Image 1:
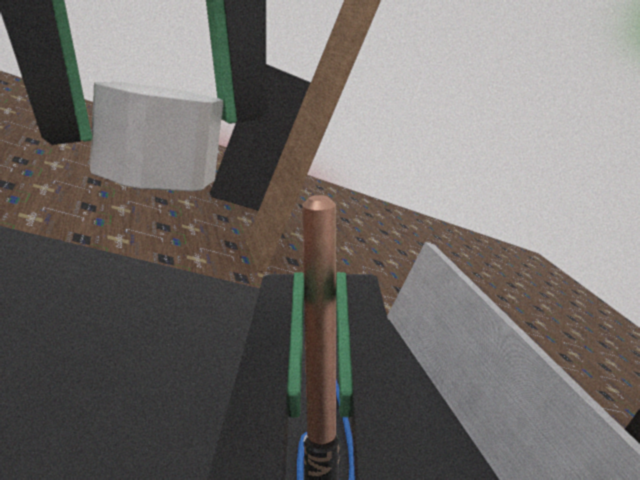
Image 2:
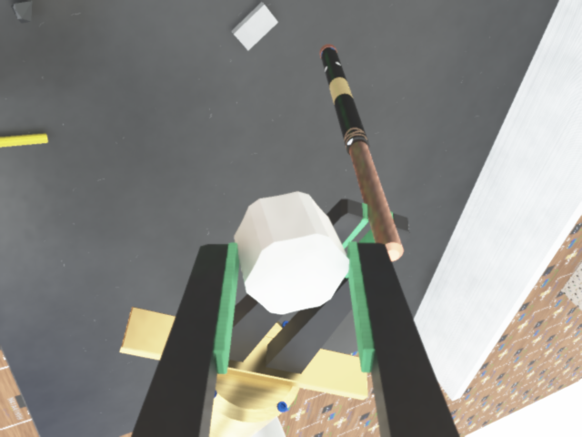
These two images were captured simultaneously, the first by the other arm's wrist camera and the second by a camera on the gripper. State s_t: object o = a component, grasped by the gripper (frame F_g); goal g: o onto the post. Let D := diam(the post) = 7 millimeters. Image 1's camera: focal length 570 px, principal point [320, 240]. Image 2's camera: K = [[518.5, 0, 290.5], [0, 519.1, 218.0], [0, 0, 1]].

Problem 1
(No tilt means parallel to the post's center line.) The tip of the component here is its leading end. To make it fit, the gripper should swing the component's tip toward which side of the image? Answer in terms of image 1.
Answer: Right
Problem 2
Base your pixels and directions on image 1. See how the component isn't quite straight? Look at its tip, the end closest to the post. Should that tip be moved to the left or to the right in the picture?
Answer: Right
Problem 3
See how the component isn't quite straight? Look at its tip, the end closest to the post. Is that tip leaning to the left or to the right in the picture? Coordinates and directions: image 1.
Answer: Left
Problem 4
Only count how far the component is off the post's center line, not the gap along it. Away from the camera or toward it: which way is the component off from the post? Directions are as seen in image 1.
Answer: away
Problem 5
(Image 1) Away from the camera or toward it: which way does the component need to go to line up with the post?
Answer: toward
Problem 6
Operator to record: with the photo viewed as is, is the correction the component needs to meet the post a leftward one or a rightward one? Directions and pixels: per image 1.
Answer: Rightward
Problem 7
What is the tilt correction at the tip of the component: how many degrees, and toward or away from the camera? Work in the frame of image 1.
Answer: 2° away from the camera
